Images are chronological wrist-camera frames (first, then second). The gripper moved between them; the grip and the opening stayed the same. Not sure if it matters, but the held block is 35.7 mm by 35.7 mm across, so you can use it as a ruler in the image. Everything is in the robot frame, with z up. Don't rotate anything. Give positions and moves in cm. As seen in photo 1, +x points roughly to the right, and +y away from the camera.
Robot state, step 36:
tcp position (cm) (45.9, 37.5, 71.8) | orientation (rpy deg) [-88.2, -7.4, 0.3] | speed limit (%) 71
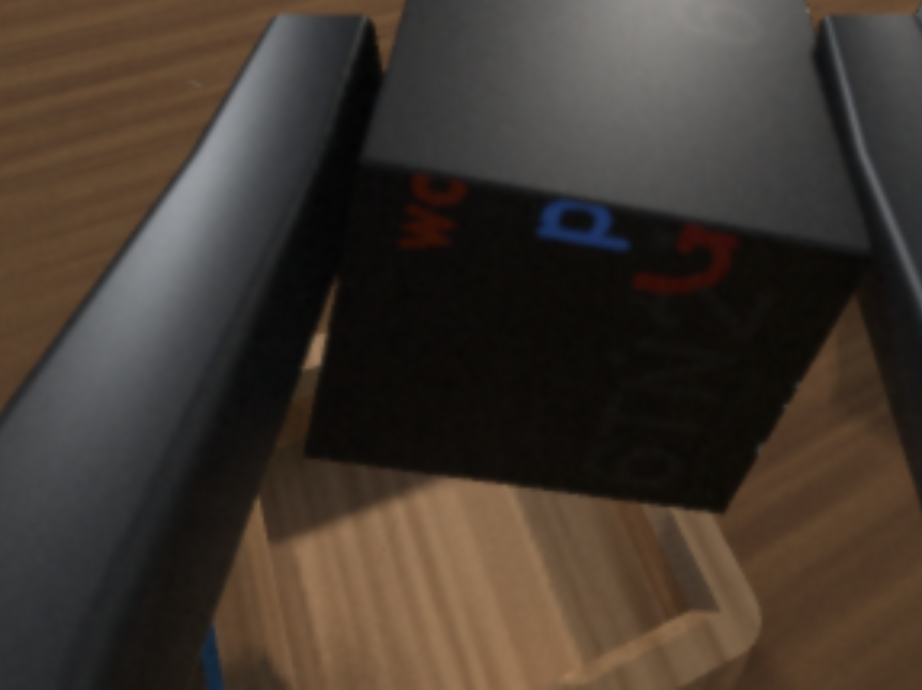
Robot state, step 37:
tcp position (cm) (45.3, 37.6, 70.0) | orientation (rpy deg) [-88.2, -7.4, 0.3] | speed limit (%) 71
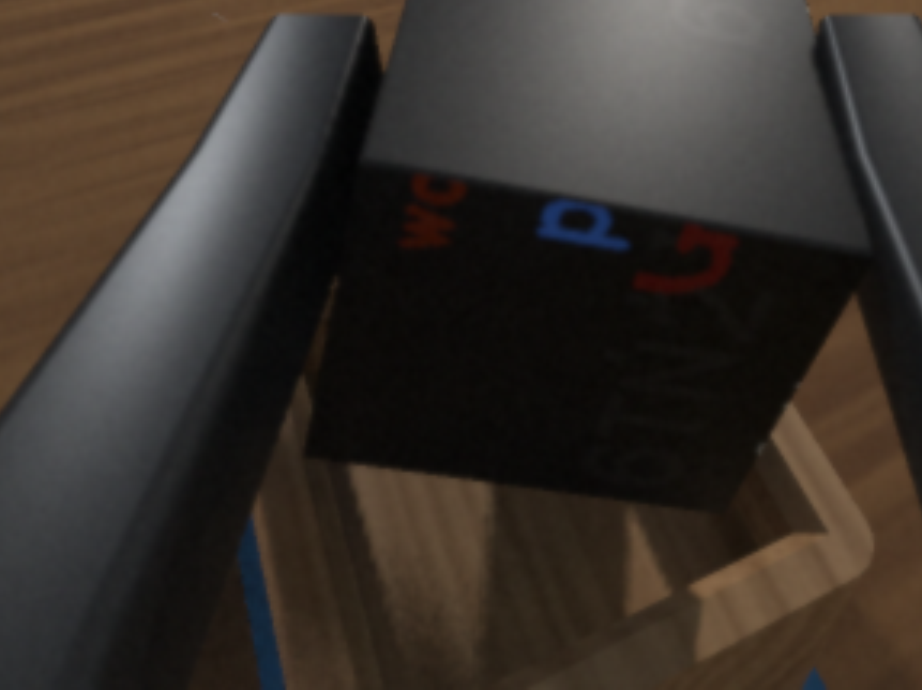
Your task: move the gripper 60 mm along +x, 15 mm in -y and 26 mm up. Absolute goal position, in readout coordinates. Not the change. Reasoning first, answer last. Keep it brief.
Now at (45.3, 37.6, 70.0)
Move by (6.0, -1.5, 2.6)
x: 45.3 + 6.0 = 51.3
y: 37.6 - 1.5 = 36.1
z: 70.0 + 2.6 = 72.6
So: (51.3, 36.1, 72.6)
